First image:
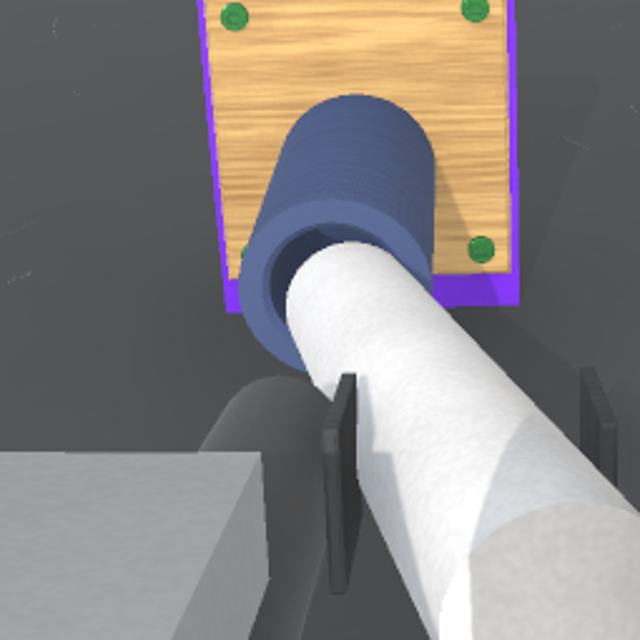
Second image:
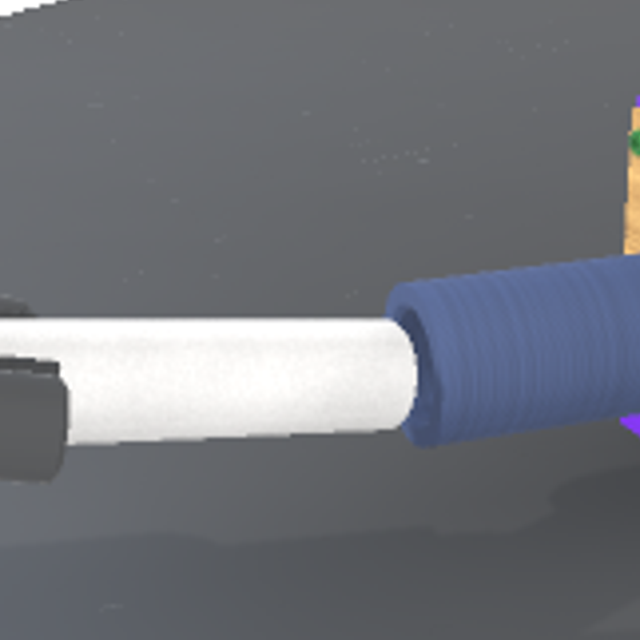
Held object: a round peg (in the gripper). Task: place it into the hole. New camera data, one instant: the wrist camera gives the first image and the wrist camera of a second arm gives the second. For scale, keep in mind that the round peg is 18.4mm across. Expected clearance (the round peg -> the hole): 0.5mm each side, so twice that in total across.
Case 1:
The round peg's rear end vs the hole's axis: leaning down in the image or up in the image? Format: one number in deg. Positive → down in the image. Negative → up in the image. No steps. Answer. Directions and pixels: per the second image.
-5.6
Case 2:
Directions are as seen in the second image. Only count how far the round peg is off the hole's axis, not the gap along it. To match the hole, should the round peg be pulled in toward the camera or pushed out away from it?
Pushed out
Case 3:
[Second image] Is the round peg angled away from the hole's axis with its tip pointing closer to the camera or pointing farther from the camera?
farther
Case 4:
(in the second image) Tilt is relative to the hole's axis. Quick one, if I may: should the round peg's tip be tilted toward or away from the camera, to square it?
Toward
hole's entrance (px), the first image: (334, 291)
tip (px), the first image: (350, 306)
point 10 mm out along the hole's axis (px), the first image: (329, 321)
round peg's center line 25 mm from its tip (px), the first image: (381, 351)
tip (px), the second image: (384, 374)
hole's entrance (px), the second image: (411, 366)
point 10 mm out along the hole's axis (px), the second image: (355, 373)
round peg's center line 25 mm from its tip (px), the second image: (254, 377)
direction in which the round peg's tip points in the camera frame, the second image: [0.85, -0.05, 0.53]
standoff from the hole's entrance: 6 mm
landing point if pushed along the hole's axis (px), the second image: (416, 370)
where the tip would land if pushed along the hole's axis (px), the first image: (353, 289)
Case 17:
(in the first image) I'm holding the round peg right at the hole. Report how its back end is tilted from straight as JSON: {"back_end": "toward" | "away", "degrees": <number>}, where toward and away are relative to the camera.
{"back_end": "toward", "degrees": 13.9}
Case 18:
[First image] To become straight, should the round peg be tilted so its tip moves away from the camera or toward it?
It should be tilted so its tip moves toward the camera.
